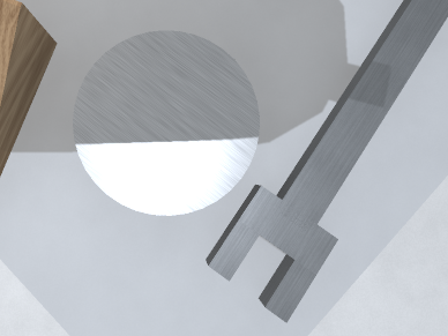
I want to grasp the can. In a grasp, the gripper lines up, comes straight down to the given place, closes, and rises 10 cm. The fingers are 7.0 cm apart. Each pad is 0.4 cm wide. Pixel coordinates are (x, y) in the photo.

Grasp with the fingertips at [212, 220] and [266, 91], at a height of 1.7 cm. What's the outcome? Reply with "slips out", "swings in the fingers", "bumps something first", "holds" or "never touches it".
slips out
